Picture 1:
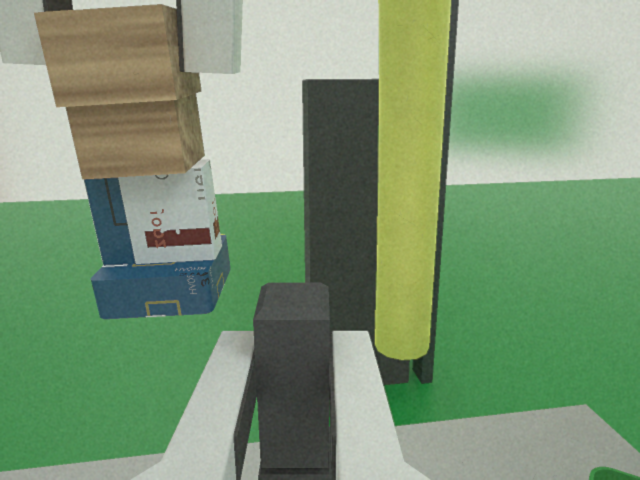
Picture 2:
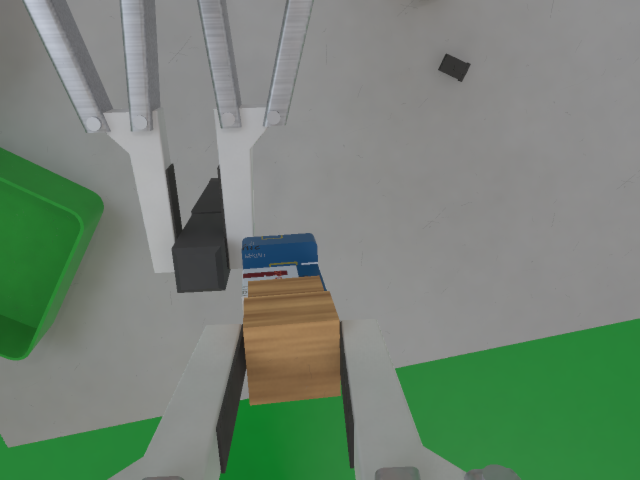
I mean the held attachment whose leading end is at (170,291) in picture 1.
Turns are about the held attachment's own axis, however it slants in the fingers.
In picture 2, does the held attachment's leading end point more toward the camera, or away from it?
Away
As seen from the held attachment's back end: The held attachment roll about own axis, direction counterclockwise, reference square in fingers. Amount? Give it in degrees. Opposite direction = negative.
0.0
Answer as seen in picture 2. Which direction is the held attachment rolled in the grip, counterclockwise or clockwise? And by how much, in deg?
0.0°
